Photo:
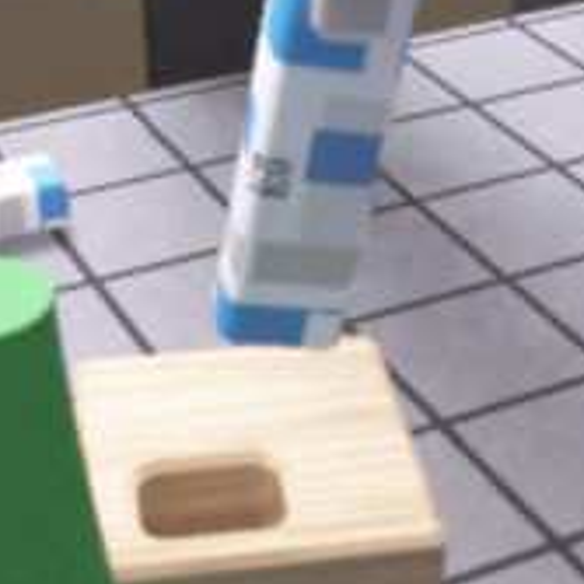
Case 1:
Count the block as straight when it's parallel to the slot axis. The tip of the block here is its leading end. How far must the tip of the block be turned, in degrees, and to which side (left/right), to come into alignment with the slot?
11 degrees, right

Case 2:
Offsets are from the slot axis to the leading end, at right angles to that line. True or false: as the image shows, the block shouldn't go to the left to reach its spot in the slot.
False

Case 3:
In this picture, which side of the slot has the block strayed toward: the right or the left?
It has strayed toward the right.

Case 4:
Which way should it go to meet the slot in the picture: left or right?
Left

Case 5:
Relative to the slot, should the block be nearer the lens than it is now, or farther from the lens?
Nearer

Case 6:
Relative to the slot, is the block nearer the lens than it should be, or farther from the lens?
Farther

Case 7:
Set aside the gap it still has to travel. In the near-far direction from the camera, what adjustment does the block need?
Move it nearer the camera.
